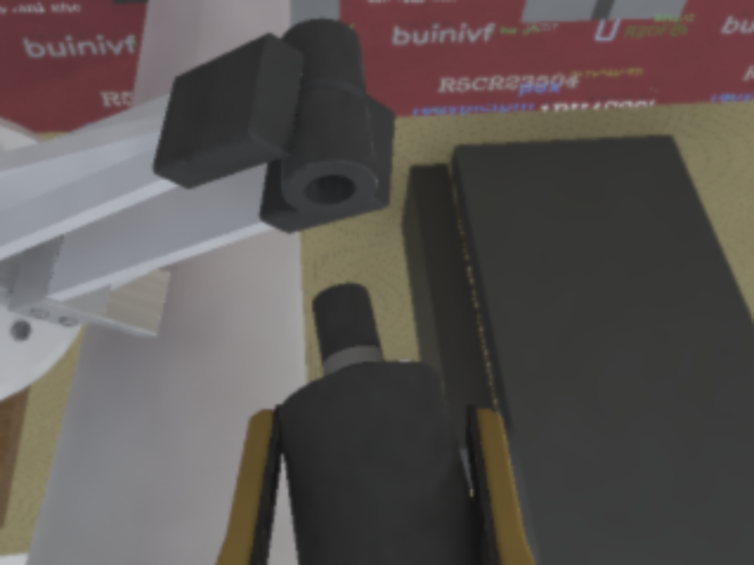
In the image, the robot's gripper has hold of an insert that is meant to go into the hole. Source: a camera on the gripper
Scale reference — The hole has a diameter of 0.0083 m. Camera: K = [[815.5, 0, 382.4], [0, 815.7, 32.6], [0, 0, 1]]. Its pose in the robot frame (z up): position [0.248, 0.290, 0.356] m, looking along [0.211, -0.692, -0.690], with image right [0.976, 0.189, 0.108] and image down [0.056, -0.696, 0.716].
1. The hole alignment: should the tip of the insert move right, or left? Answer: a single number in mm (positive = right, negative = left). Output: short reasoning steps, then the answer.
Tip at x=340, y=297, hole at x=330, y=190
Gap along the axis ≈ 20.5 mm
Pushed straight in, it lands at x=330, y=172
Its miss has a component of 1.6 px right
Scale that way ≈ 6.43 px/mm
Offset = 1.6 / 6.43 = 0.2 mm
=> -0.2

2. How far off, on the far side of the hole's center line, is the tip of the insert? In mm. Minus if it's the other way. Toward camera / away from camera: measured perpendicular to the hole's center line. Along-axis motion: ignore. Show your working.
Tip at x=340, y=297, hole at x=330, y=190
Gap along the axis ≈ 20.5 mm
Pushed straight in, it lands at x=330, y=172
Its miss has a component of 17.8 px closer to the camera
Scale that way ≈ 3.63 px/mm
Offset = 17.8 / 3.63 = 4.9 mm
=> -4.9

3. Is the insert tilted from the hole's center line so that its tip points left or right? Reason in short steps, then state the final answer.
Tip at x=340, y=297
30 mm back along its center line: x=389, y=545
If it were straight, that would be at x=359, y=550
The difference has a component of 30.9 px right
At about 9.0 px/mm, that's 30.9 / 9.0 = 3.4 mm
Its back end leans asin(3.4 / 30) = 7° that way, so its tip points left
=> Left

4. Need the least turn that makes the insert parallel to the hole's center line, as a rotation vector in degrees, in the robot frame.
[1, -6, 0]

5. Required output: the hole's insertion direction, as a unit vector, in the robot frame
[0.00, 0.00, -1.00]
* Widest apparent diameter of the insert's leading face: 56 px
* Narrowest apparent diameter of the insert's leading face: 25 px
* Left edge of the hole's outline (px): x=304, y=192
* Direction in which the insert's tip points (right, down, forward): [-0.22, -0.70, 0.67]
